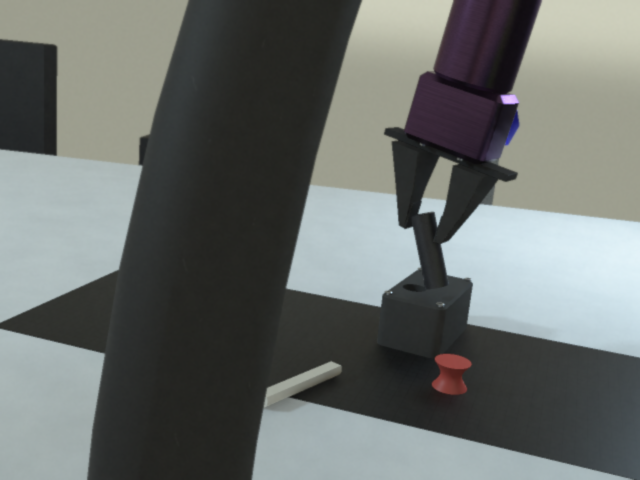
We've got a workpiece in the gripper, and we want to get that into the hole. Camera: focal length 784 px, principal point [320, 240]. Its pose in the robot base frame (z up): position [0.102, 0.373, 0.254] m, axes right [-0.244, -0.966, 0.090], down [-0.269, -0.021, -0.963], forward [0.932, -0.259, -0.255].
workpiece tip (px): [437, 286]
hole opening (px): [414, 287]
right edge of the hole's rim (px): [426, 289]
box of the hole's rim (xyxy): [402, 284, 426, 291]
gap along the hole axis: 11 mm
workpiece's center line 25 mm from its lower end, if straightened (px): [440, 258]
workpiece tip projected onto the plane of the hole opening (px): [435, 299]

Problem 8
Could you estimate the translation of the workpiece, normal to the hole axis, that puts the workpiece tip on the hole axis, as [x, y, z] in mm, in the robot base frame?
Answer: [29.1, 7.8, 0.0]

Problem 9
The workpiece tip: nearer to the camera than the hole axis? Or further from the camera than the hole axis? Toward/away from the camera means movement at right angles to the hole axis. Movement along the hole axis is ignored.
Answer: nearer

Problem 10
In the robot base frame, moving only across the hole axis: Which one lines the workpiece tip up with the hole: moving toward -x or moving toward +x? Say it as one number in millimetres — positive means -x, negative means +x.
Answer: -29

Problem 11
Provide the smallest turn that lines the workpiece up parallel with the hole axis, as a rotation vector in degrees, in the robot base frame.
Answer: [14, -15, 0]

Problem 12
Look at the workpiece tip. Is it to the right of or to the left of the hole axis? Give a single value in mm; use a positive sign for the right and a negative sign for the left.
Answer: 19

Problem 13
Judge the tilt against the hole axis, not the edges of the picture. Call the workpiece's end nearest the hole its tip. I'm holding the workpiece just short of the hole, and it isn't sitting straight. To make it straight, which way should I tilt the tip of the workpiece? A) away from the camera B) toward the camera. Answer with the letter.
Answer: A

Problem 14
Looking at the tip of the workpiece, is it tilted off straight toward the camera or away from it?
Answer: Toward

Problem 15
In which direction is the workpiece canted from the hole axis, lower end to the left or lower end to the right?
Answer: right

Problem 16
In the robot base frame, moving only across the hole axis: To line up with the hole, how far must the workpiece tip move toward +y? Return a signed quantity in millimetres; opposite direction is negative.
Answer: 8
